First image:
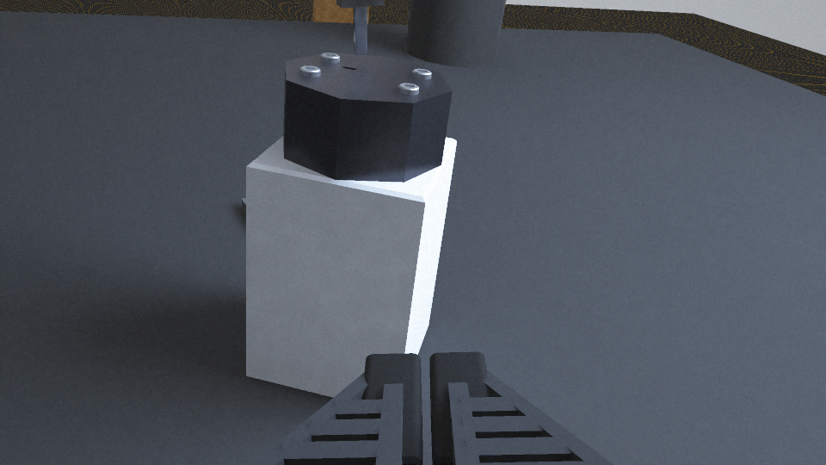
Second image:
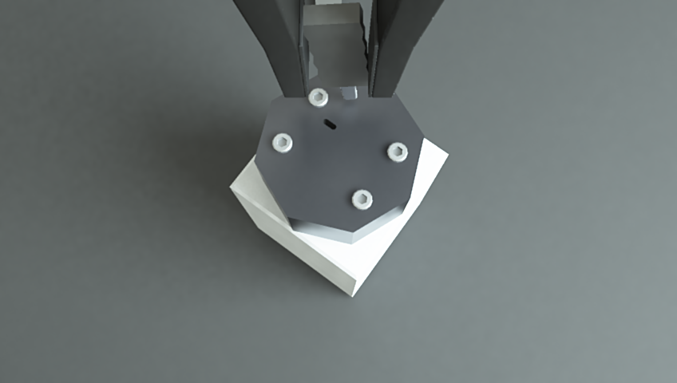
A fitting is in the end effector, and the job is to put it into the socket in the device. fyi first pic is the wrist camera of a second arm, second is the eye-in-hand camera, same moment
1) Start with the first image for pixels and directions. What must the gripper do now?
Tilt the fitting's top 5° right and 3° to the far side, pivoting on its tip. Twist it 36° clockwise, as seen from its top. Move the fitting 2.8 mm left and 8.3 mm to the near side. Then push it straight in.
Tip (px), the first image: (360, 54)
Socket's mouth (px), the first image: (349, 68)
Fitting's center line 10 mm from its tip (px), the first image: (360, 17)
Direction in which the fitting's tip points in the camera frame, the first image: [-0.03, 0.85, 0.53]
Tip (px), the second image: (350, 97)
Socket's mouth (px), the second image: (329, 124)
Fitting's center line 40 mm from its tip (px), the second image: (334, 26)
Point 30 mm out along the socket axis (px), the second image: (327, 77)
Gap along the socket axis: 1.9 mm
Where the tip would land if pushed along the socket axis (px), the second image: (350, 100)
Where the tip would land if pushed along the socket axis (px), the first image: (360, 61)
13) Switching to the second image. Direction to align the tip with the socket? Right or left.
Left
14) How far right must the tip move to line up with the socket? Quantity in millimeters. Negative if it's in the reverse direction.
-5.5
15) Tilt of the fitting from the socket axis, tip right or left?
Right
